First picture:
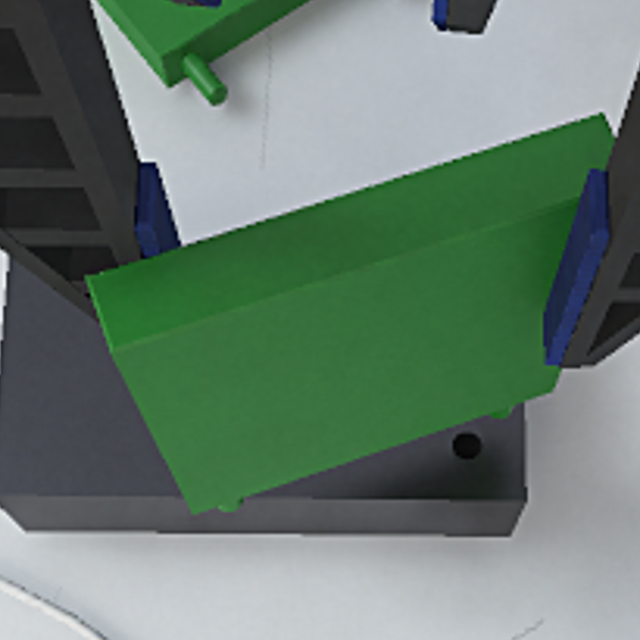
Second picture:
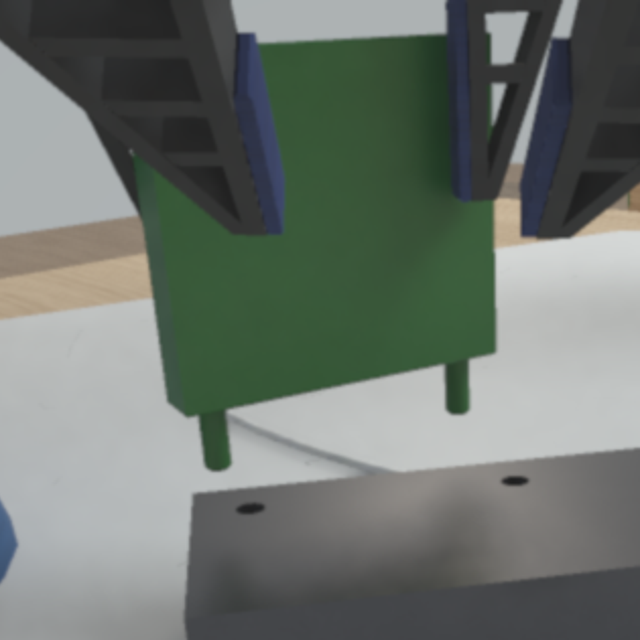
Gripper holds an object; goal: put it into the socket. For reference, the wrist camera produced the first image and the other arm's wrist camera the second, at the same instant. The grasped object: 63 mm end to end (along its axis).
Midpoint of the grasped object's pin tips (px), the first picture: (365, 453)
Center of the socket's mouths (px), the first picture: (331, 444)
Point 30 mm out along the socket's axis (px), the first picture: (325, 365)
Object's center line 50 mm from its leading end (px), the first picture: (365, 292)
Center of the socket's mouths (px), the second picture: (384, 494)
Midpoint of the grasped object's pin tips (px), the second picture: (344, 438)
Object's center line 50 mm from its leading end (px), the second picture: (321, 132)
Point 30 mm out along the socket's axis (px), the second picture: (374, 321)
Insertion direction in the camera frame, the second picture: [0.05, 0.92, 0.38]
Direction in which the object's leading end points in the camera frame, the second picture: [0.05, 0.92, 0.38]
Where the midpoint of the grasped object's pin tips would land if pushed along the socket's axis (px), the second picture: (348, 487)
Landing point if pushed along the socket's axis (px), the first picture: (365, 472)
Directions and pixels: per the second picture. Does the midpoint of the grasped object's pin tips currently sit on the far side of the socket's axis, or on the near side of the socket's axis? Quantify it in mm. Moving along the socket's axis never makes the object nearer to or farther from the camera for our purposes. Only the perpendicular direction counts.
Far side, 4.4 mm
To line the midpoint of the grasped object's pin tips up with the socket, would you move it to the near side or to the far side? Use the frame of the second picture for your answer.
Near side
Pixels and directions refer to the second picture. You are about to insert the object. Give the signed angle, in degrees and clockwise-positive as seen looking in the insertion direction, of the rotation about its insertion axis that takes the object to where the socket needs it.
+21°
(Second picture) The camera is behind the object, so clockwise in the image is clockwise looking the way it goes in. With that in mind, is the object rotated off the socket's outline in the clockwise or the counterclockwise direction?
It's rotated off in the counterclockwise direction.
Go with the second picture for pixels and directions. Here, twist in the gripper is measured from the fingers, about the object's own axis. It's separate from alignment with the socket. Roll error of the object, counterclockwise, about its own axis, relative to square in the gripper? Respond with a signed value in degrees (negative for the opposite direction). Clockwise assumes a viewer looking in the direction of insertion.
+21
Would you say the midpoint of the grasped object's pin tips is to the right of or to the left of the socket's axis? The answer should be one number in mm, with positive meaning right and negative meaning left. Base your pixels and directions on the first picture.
+5.4
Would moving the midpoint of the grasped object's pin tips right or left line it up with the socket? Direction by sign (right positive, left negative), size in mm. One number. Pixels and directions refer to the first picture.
-5.4
